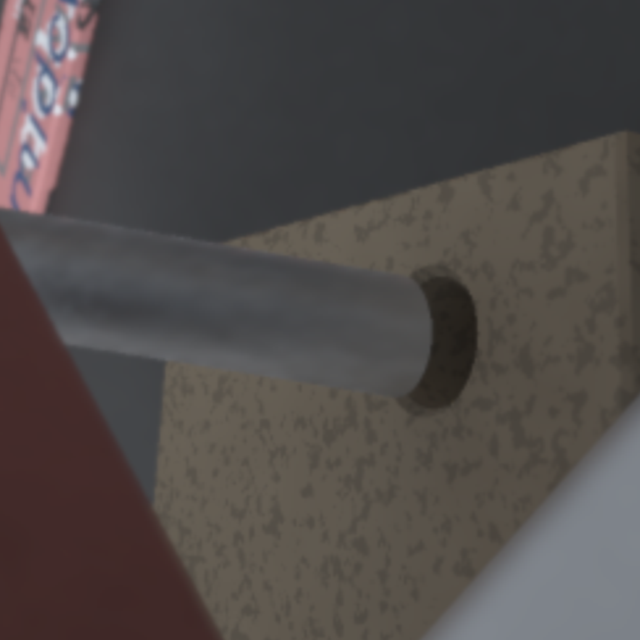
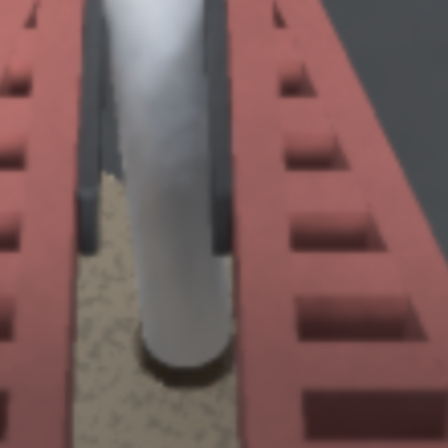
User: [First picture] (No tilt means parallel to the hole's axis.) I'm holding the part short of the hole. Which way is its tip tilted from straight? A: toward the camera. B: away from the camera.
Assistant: A
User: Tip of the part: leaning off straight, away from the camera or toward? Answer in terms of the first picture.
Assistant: Toward
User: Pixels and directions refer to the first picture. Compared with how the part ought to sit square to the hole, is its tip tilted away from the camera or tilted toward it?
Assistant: Toward it
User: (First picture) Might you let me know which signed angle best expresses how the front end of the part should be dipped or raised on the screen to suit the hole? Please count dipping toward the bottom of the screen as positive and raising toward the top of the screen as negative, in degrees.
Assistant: +3°
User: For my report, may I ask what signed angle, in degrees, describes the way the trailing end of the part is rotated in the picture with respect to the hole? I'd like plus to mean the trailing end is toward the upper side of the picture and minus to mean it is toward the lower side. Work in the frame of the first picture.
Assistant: -3°
